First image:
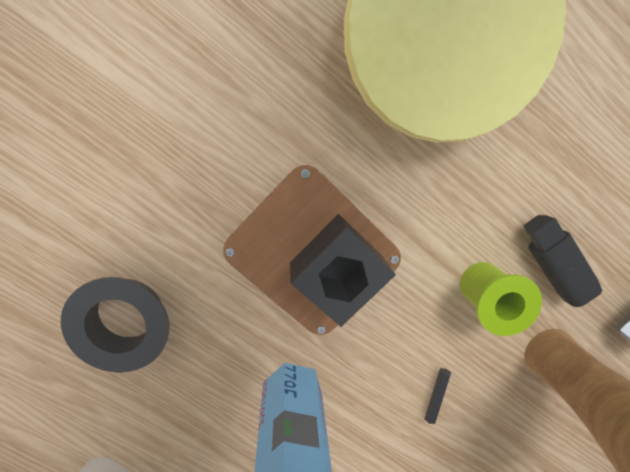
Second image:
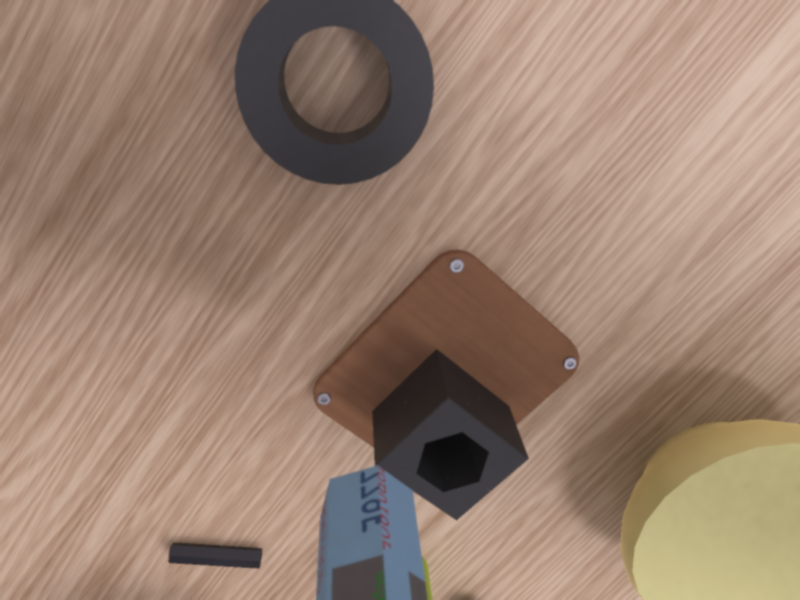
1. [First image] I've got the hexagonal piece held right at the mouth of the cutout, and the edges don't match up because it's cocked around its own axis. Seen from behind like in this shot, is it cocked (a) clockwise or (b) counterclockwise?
a

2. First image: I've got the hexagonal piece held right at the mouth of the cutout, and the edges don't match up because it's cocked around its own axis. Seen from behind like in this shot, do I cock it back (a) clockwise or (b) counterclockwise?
b

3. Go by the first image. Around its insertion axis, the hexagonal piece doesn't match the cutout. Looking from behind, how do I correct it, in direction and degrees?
Counter-clockwise by 2°

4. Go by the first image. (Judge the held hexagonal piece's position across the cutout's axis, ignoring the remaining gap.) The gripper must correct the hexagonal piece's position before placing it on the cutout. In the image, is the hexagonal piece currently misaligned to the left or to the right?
To the left

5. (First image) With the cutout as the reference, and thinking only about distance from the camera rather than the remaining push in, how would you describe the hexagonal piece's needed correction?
Closer to the camera
